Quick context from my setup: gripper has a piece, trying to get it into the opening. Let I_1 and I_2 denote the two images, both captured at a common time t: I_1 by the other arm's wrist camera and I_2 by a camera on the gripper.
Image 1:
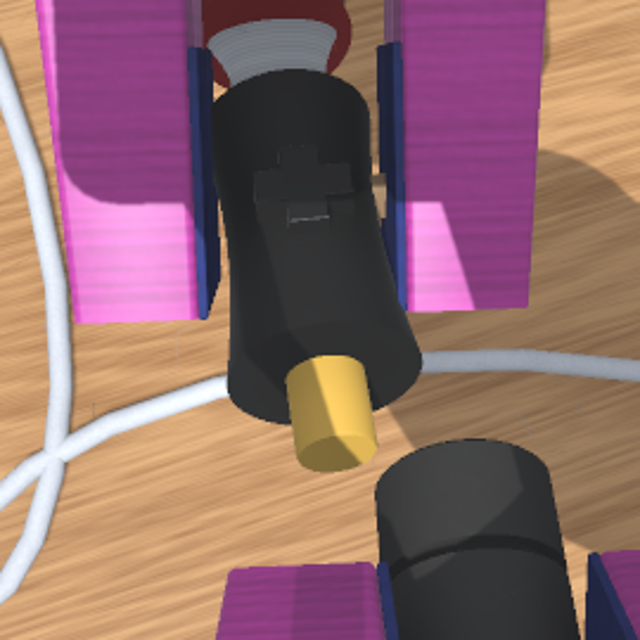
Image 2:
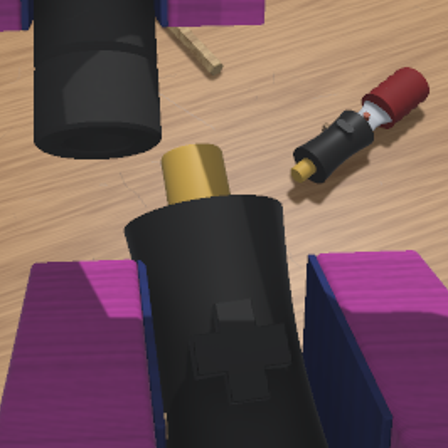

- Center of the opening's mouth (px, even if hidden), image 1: (461, 483)
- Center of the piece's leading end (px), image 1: (337, 454)
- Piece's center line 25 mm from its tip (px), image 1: (297, 199)
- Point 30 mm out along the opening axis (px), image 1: (424, 198)
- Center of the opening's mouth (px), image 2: (97, 144)
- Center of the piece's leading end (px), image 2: (190, 154)
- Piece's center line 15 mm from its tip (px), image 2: (218, 306)
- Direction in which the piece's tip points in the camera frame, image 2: [-0.13, -0.87, 0.47]
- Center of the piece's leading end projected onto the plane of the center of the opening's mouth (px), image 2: (189, 136)
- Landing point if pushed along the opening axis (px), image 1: (338, 475)
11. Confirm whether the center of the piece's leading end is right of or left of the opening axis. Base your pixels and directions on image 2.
Right
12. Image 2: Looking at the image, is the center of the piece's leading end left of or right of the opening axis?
Right
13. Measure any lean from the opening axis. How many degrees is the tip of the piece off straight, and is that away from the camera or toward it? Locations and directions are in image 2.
4°, away from the camera
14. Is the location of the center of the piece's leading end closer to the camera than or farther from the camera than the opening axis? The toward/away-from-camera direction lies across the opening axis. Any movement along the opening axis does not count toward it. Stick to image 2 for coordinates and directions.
Closer
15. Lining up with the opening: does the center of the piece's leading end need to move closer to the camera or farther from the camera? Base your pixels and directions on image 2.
Farther
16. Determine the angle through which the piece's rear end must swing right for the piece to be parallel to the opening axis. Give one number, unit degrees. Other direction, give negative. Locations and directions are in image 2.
-6
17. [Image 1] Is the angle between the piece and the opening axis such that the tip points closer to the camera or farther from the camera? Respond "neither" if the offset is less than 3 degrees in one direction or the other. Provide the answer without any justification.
Farther
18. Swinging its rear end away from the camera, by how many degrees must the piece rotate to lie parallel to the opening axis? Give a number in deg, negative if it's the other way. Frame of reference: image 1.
5
